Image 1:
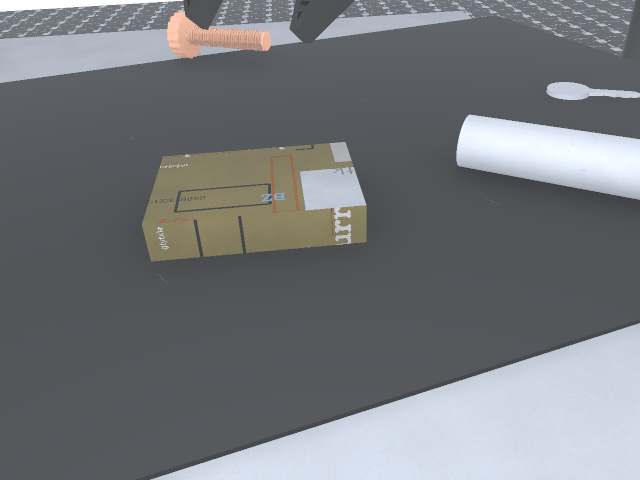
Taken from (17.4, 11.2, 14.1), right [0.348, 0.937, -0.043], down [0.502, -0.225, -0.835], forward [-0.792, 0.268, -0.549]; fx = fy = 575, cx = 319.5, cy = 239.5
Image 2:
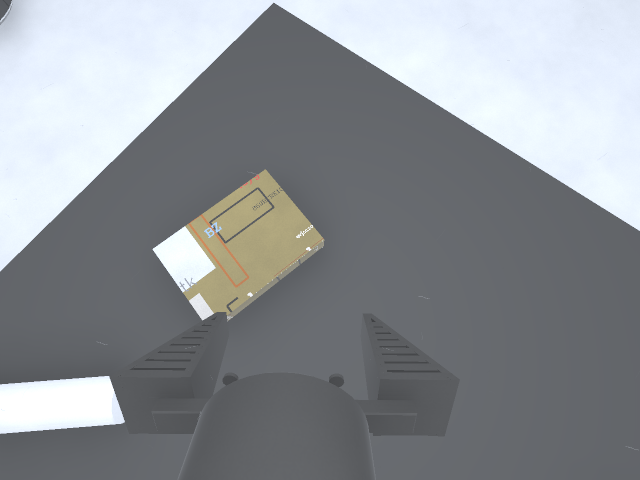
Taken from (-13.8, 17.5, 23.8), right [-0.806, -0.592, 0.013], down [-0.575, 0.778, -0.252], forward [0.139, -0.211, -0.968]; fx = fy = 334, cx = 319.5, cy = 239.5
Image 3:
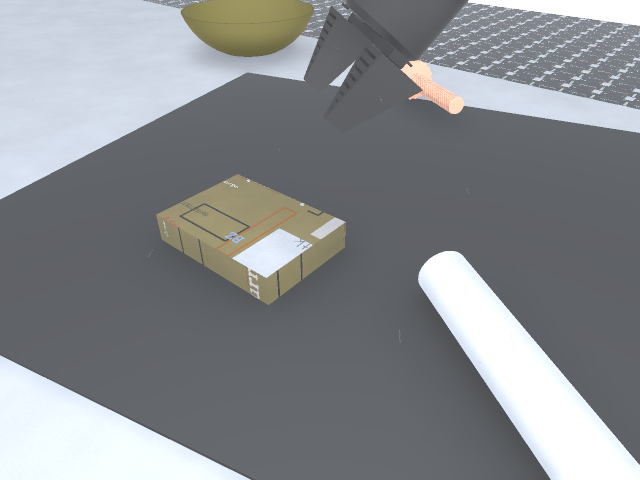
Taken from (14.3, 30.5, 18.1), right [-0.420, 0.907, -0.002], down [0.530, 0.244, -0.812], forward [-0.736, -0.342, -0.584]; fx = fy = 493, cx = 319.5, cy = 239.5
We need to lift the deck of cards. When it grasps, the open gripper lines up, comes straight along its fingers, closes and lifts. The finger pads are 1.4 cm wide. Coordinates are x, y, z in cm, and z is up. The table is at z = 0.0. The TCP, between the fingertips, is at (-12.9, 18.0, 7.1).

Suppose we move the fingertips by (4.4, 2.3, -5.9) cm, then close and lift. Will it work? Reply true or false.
false

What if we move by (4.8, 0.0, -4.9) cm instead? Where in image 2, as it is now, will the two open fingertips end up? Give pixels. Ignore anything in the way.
(189, 279) and (290, 280)

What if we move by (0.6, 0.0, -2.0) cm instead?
(227, 317) and (346, 319)

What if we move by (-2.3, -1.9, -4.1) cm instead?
(294, 321) and (402, 322)

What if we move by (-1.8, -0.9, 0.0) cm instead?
(269, 330) and (403, 332)
